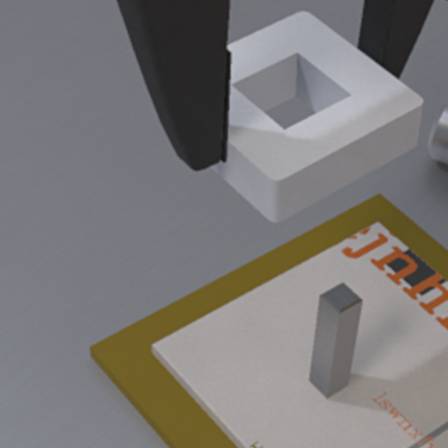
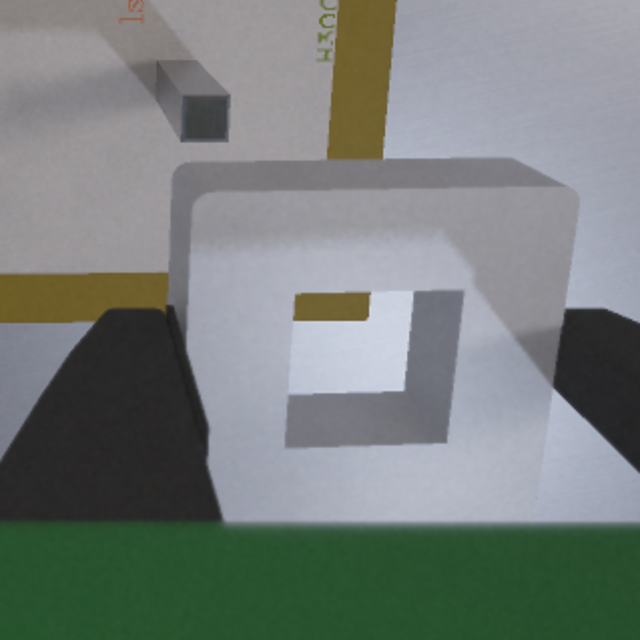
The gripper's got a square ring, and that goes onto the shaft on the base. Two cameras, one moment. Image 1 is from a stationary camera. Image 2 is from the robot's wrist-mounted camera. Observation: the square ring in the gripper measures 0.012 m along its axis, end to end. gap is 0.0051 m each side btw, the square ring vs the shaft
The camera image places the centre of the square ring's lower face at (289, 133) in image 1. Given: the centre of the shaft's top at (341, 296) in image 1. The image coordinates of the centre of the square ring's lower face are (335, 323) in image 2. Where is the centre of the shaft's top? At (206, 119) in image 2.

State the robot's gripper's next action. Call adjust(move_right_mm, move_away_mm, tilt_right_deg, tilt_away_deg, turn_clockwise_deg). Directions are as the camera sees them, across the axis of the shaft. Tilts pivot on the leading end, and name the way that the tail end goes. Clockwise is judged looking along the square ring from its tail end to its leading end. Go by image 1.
adjust(16.0, -4.5, 2, 2, 0)
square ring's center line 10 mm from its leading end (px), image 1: (290, 96)
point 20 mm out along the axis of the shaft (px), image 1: (350, 237)
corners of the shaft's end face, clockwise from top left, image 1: (323, 293), (342, 282), (360, 298), (340, 309)
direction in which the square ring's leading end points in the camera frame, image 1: [-0.01, 0.61, 0.79]
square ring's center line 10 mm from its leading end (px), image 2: (367, 363)
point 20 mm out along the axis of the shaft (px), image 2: (230, 151)
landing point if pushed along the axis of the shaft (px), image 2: (254, 208)
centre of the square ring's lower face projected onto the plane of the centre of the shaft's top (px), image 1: (277, 275)
